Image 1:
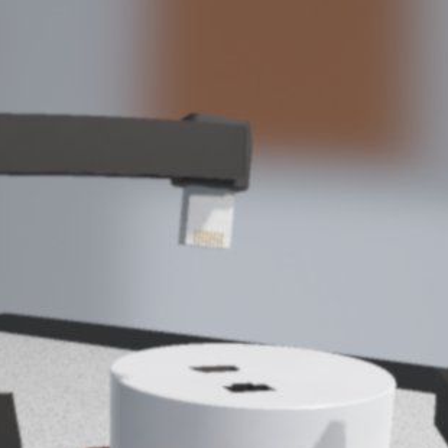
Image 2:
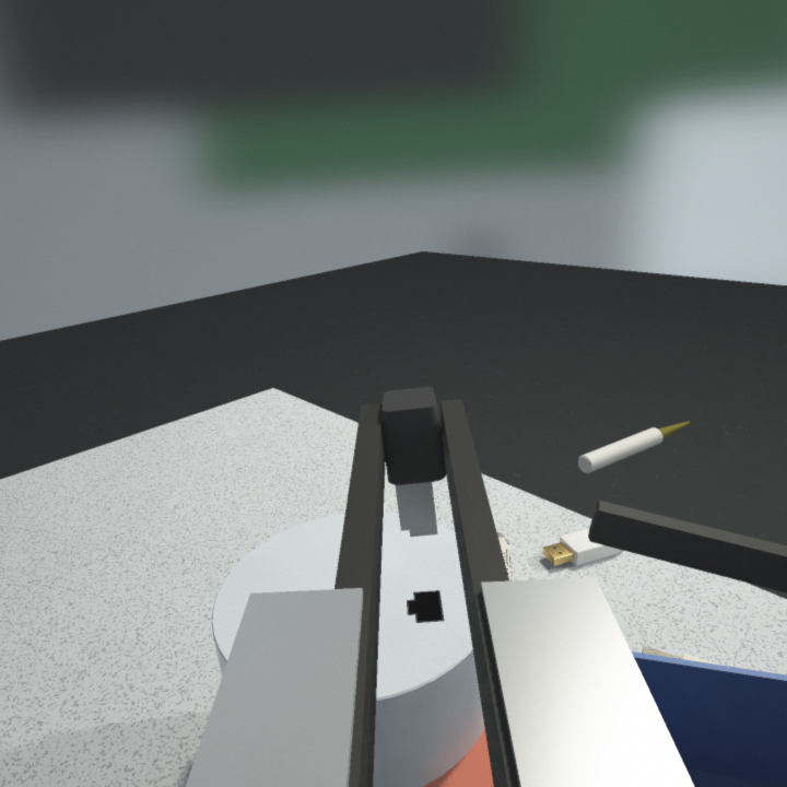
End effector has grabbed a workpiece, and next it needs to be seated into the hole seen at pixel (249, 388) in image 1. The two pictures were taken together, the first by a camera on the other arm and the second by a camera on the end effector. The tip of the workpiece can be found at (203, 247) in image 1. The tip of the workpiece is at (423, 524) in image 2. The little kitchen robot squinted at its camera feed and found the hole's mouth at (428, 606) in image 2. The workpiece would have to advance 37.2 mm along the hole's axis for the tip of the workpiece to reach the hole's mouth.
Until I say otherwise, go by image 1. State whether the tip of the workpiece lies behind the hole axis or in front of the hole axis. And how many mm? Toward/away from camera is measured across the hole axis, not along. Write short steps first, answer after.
Image 1: tip at (203, 247), hole at (249, 388)
Image 2: tip at (423, 524), hole at (428, 606)
Let g be the gap along the axis, d the offset away from image 1's camera, and s the offset to the right in image 1
s ≈ -13.2 mm
In image 1 it looks 35.0 mm out along the axis: 0.97 g + 0.24 d + 0.01 s = 35.0
In image 2 it looks -0.2 mm across the axis (right is positive): -0.94 d + 0.34 s = -0.2
Solving: g = 37.3 mm, d = -4.6 mm
Answer: 4.6 mm in front
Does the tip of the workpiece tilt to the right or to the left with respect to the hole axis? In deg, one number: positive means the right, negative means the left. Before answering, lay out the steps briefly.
Tip at (203, 247)
30 mm back along its center line: (214, 130)
If it were straight, that would be at (207, 128)
The difference has a component of 6.4 px to the right
At about 3.97 px/mm, that's 6.4 / 3.97 = 1.6 mm
Its rear end leans asin(1.6 / 30) = 3° that way, so its tip points to the left
Answer: -3
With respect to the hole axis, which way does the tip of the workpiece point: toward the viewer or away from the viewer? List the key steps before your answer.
If it were straight, the workpiece would be seen about 87° from end-on
It's seen about 92° from end-on
Its rear end leans 92 - 87 = 5° away from the viewer, so its tip points toward the viewer
Answer: toward
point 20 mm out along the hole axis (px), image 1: (252, 314)
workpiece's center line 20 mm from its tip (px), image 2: (414, 449)
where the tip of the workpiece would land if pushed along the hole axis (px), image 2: (429, 642)
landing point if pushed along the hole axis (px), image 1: (198, 390)
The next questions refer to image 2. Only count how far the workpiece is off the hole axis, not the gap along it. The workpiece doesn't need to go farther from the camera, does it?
Yes, it does.
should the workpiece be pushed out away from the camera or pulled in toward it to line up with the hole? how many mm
pushed out away from the camera, 14.0 mm
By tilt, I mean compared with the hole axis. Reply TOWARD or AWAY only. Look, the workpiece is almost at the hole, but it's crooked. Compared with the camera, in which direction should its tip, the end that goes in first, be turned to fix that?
AWAY
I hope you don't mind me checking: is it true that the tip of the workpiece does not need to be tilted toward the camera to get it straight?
Yes
